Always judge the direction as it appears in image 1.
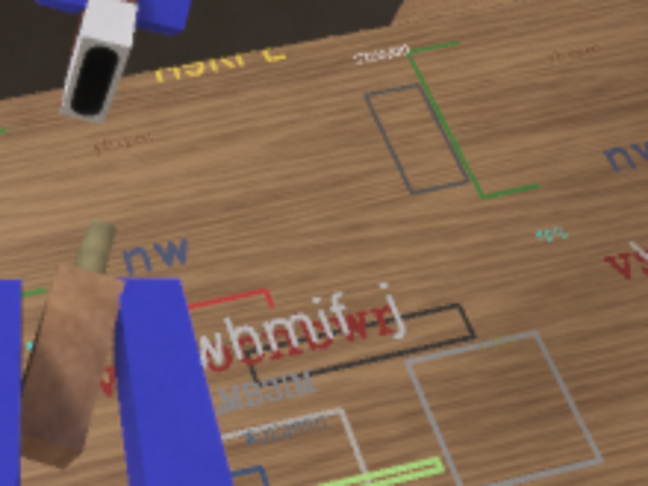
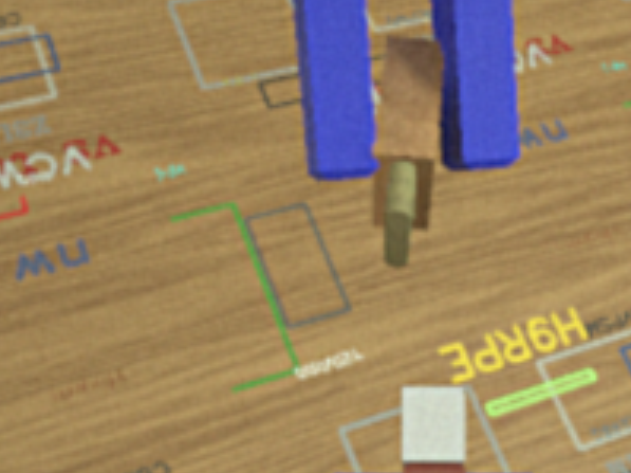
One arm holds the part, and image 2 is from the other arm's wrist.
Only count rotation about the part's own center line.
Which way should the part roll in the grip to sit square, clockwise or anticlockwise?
Anticlockwise
